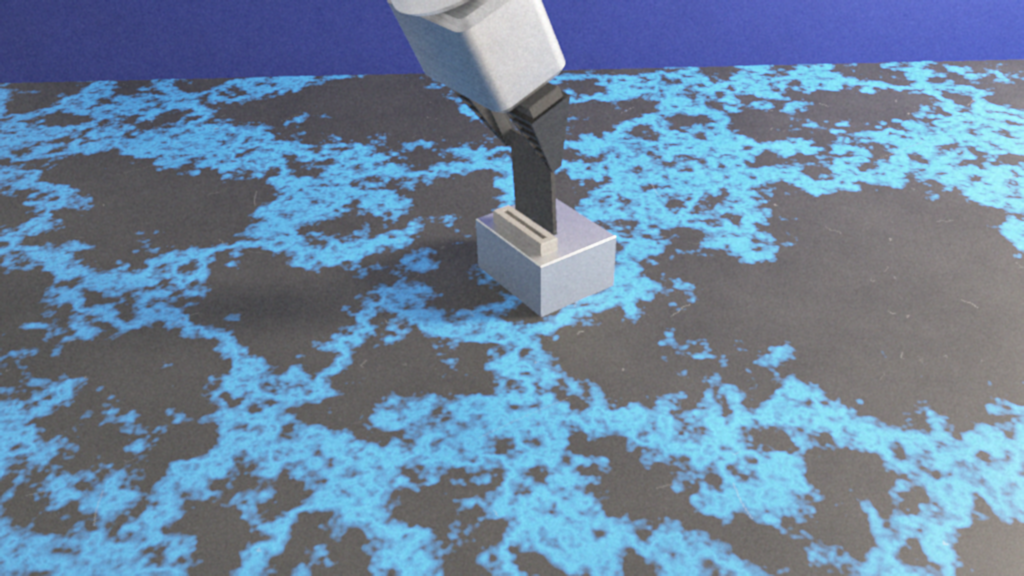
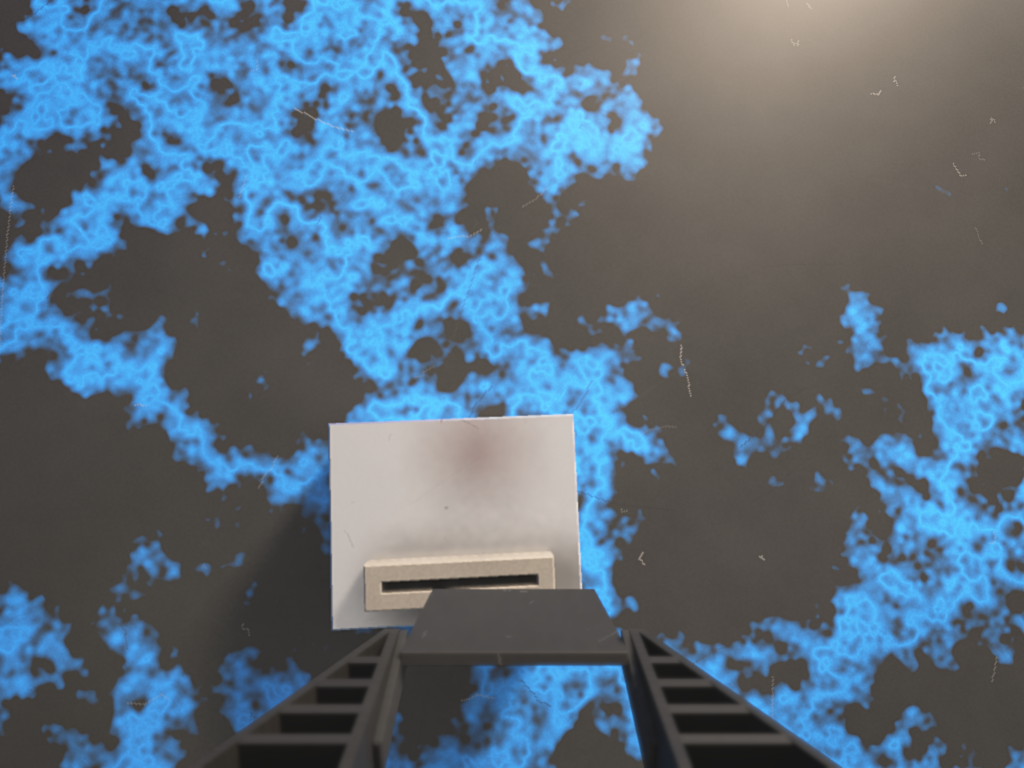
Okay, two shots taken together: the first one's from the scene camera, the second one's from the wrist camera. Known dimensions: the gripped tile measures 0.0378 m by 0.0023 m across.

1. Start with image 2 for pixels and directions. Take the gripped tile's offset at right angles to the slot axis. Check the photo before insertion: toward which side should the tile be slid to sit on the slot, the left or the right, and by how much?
The left, 12.7 mm
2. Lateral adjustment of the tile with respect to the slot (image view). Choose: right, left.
Left
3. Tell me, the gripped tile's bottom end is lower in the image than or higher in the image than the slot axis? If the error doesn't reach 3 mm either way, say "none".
none
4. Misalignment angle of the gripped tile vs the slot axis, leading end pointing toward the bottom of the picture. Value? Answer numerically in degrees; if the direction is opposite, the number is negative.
-1
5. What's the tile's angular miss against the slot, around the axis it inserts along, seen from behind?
2 degrees clockwise
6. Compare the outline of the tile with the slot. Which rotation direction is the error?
Clockwise
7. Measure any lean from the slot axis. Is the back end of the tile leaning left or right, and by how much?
Left, 3°
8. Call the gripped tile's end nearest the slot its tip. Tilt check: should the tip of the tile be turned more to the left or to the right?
left
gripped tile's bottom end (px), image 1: (535, 221)
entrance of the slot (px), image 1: (524, 223)
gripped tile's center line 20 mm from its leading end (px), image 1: (533, 188)
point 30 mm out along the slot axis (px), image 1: (523, 175)
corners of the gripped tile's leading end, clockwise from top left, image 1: (515, 209), (518, 208), (557, 234), (553, 235)
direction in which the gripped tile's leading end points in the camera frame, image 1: [0.07, 0.84, 0.54]
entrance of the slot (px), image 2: (459, 583)
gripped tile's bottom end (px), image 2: (513, 593)
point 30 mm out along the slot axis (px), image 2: (456, 612)
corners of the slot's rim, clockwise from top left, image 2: (381, 582), (537, 574), (538, 585), (381, 593)
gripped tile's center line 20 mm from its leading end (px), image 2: (513, 615)
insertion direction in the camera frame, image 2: [-0.05, 0.10, 0.99]
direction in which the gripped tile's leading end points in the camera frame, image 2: [0.00, 0.08, 1.00]
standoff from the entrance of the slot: 0.0077 m
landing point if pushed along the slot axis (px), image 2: (511, 587)
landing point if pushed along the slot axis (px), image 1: (535, 234)
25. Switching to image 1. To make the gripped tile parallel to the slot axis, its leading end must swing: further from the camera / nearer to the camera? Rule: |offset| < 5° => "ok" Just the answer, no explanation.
ok
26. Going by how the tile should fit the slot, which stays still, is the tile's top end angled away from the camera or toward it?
The top end is angled 2 degrees away from the camera.
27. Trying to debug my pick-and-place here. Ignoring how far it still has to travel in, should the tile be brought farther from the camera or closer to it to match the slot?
Farther
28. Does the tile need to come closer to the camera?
No.
